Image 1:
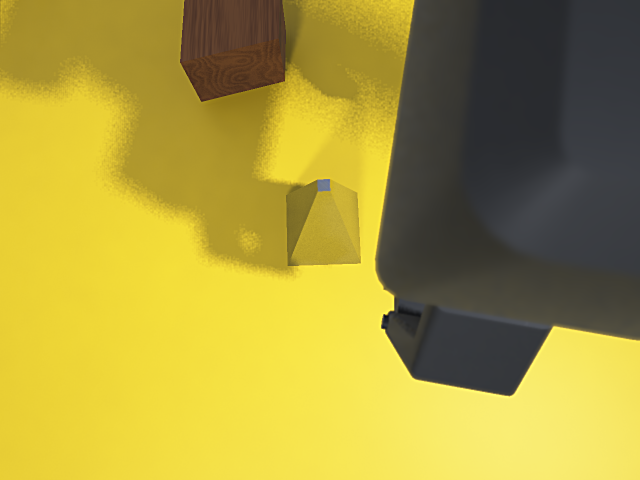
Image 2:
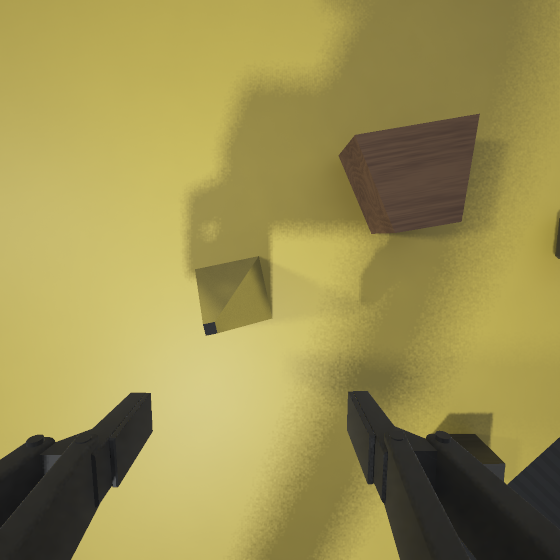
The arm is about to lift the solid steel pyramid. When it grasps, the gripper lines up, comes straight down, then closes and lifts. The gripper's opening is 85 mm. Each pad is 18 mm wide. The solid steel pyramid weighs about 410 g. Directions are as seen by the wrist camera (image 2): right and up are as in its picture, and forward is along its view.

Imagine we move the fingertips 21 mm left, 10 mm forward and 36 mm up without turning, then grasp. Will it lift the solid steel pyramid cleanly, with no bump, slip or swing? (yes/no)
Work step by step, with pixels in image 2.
Open fingertips: (115, 325) and (297, 325)
Their height above the table: 60 mm
Way in: clear.
The fingers overlap it by 21 mm from their tips.
Width at the pads: 16 mm
Once gripped, the pads press on it about 15° from head-on.
Weight: about 410 g
Center of mass: (229, 301), 1 mm horizontally from the middle of where it's gripped
The pads can hold that.
Answer: yes

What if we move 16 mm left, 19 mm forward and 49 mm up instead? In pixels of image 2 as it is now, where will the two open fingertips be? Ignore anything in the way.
(134, 296) and (306, 296)

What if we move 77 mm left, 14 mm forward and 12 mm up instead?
(2, 375) and (181, 374)
